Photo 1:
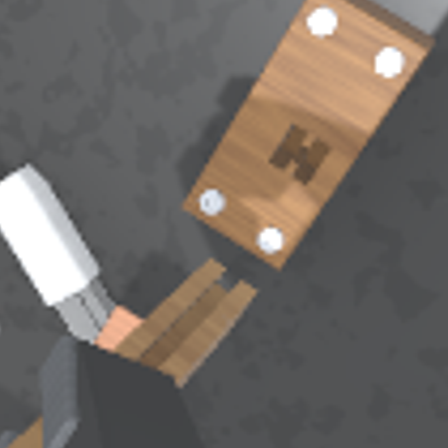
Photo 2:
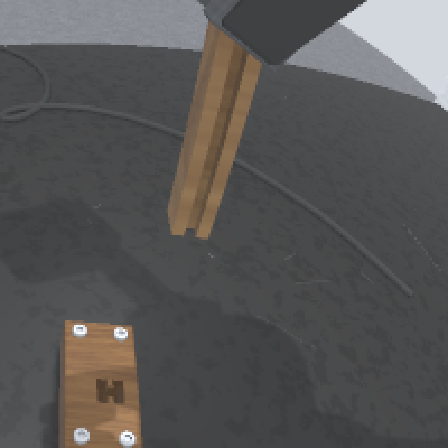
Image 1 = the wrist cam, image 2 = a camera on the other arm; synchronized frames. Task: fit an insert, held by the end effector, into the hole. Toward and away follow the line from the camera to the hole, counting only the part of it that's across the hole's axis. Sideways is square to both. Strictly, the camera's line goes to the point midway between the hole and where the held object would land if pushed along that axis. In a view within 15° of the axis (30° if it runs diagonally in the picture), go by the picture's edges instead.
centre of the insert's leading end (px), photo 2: (187, 224)
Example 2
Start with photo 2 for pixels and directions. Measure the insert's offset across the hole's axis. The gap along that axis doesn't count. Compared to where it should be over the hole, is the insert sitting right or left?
right
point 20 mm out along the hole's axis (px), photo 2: (122, 359)
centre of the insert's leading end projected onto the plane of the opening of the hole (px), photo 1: (308, 173)
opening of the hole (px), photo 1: (299, 155)
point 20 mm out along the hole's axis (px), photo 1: (281, 177)
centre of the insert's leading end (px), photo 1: (218, 296)
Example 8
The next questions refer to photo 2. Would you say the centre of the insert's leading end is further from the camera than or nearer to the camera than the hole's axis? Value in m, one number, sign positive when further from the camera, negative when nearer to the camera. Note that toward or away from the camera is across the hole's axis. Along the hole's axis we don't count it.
-0.001
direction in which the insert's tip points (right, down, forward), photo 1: [0.45, -0.37, 0.81]
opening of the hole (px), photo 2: (110, 391)
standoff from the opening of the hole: 0.081 m
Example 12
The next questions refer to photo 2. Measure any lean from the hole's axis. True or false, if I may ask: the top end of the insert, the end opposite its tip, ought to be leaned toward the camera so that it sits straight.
False
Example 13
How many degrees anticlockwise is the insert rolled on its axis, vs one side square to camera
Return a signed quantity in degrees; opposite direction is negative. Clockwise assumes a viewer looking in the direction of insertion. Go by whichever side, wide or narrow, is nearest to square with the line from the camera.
18
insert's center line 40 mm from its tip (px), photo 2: (226, 78)
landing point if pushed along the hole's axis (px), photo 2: (121, 397)
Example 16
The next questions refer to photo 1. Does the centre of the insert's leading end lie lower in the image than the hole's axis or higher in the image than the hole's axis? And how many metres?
lower, 0.004 m
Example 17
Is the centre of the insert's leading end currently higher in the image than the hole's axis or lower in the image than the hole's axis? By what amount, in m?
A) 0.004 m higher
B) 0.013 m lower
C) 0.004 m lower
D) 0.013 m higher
C
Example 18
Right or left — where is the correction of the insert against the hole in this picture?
Left
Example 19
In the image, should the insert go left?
Yes
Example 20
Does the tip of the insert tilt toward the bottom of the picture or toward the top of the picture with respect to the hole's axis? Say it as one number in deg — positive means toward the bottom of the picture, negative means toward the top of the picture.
0
